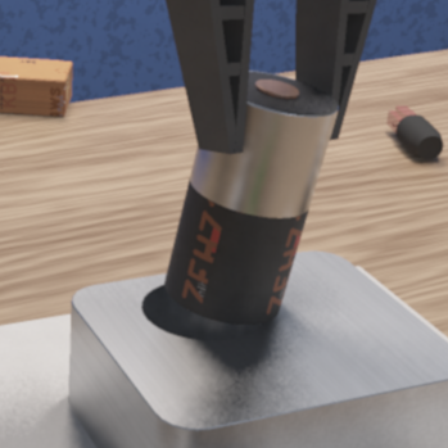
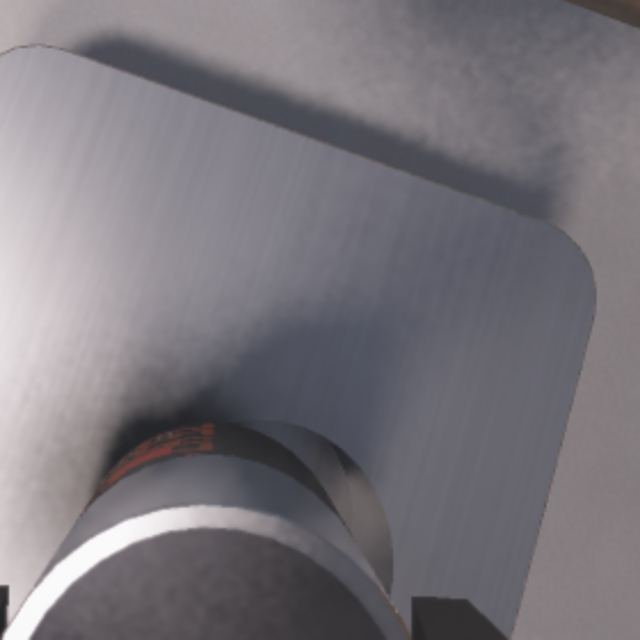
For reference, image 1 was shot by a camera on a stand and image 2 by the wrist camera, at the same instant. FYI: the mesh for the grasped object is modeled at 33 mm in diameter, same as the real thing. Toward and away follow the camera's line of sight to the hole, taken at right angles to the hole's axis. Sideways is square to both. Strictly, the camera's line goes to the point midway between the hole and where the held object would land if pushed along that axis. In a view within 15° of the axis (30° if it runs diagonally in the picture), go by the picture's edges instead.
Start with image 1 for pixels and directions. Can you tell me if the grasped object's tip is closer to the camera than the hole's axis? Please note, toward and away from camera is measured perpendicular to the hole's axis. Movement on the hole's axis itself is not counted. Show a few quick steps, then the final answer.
Image 1: tip at [221, 295], hole at [202, 309]
Image 2: tip at [210, 565], hole at [259, 564]
Let g be the gap along the axis, d the offset away from image 1's camera, and s the offset to the right in image 1
s ≈ 4.9 mm
In image 1 it looks 4.2 mm out along the axis: 0.87 g + 0.49 d = 4.2
In image 2 it looks -5.2 mm across the axis (right is positive): -0.98 d - 0.21 s = -5.2
Solving: g = 2.4 mm, d = 4.3 mm
=> No
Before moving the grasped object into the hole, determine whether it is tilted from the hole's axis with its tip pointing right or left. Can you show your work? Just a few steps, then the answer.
Tip at [221, 295]
50 mm back along its center line: [265, 130]
If it were straight, that would be at [237, 129]
The difference has a component of 28.7 px right
At about 3.85 px/mm, that's 28.7 / 3.85 = 7.5 mm
Its tail end leans asin(7.5 / 50) = 9° that way, so its tip points left
=> Left
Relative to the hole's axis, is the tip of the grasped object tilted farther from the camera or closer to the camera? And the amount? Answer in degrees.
Closer, 2°
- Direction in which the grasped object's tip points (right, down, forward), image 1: [-0.17, 0.88, 0.44]
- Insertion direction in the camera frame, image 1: [-0.02, 0.89, 0.46]
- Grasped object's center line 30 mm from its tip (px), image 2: [209, 634]
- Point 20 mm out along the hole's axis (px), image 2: [290, 621]
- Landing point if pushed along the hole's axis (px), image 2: [208, 559]
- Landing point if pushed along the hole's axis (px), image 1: [221, 303]
